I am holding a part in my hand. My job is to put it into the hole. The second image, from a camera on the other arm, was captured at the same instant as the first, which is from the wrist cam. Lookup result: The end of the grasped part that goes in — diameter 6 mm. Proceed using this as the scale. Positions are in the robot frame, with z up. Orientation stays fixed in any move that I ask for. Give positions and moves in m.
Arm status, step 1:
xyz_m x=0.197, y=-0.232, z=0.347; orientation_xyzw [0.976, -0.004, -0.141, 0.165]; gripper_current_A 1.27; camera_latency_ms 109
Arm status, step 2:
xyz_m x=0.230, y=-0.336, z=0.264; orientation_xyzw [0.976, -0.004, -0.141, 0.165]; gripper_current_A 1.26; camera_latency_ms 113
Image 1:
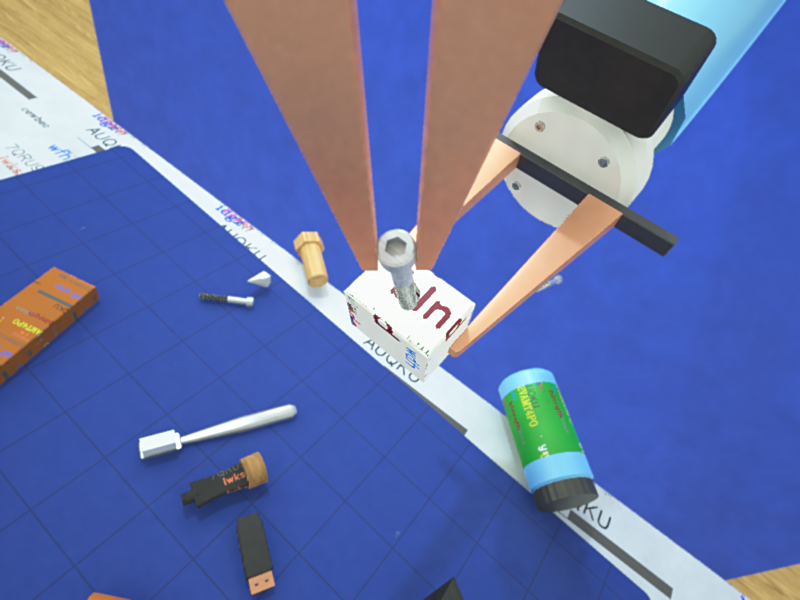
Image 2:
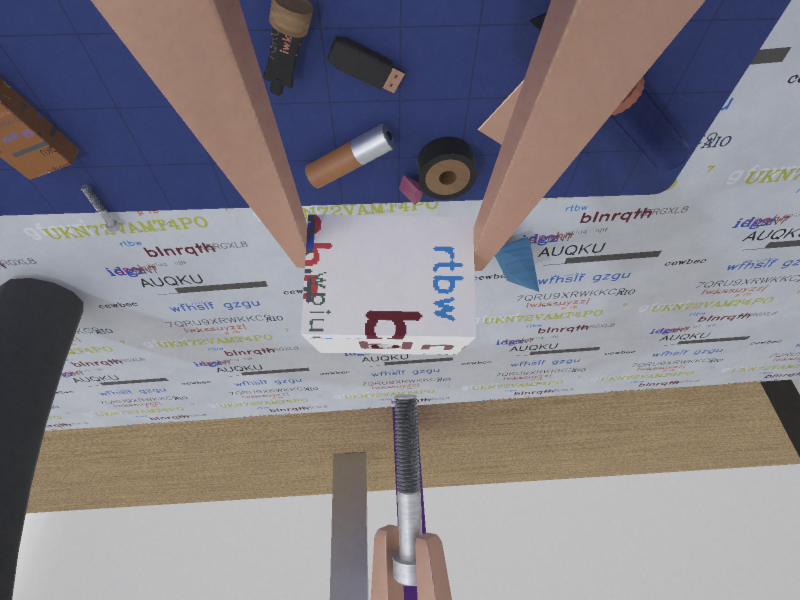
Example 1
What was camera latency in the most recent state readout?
113 ms
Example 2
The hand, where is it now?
x=0.230, y=-0.336, z=0.264
